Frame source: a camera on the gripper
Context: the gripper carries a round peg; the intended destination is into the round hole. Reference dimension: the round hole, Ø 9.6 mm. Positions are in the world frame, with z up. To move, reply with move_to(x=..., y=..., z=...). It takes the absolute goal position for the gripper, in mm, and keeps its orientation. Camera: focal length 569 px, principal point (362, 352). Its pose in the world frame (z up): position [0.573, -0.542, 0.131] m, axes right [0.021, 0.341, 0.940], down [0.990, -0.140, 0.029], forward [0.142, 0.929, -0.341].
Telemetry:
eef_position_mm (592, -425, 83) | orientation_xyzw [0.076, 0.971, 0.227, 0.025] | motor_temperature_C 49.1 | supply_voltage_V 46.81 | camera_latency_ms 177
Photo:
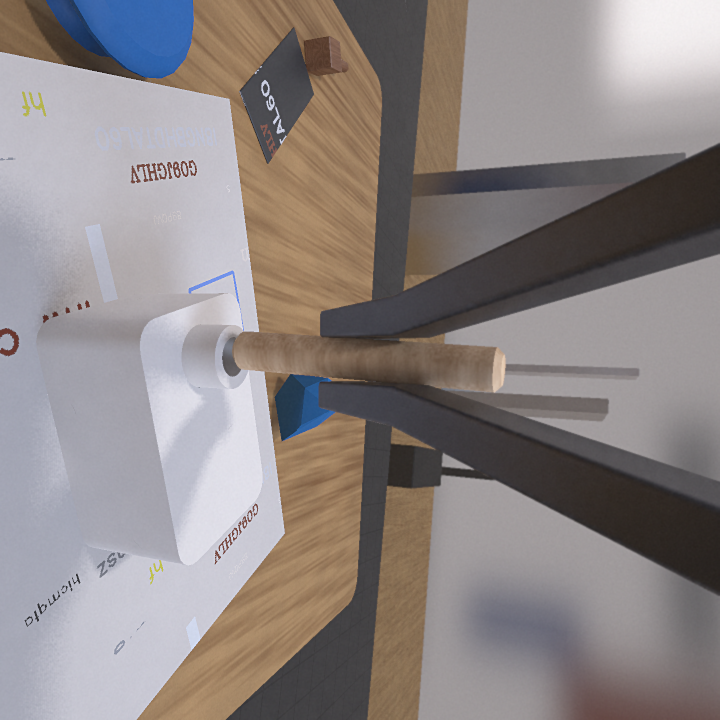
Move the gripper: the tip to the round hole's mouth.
move_to(x=594, y=-425, z=81)
